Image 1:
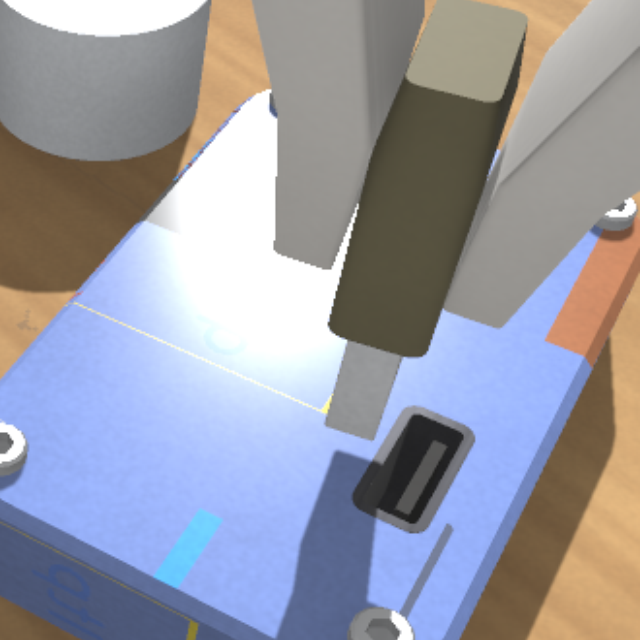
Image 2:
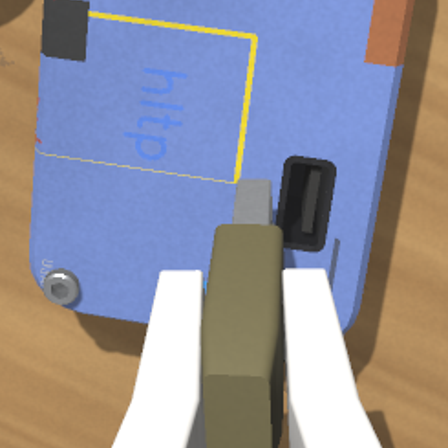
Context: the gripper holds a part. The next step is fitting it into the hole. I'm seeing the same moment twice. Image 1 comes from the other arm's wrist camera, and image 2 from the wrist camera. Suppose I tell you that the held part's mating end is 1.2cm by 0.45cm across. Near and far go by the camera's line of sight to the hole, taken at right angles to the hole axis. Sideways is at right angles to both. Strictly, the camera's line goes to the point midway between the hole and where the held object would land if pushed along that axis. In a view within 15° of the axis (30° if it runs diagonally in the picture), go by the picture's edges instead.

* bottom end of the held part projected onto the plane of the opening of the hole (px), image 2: (258, 193)
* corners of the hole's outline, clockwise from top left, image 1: (413, 412), (466, 434), (415, 526), (360, 501)
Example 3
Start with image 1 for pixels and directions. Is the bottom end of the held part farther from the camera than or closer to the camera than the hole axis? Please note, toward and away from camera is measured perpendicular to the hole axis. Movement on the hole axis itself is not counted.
farther
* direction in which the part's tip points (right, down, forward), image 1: [0.00, 0.64, 0.77]
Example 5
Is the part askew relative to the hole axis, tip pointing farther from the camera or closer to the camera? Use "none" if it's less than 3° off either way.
none
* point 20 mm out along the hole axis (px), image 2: (303, 298)
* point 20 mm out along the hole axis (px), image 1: (471, 312)
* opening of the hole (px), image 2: (304, 204)
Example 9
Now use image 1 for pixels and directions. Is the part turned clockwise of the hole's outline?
No.
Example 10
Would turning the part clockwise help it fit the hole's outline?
Yes.
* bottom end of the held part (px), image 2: (255, 218)
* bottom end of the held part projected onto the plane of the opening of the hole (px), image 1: (351, 433)
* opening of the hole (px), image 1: (414, 467)
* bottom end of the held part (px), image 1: (364, 389)
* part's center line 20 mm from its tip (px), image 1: (415, 220)
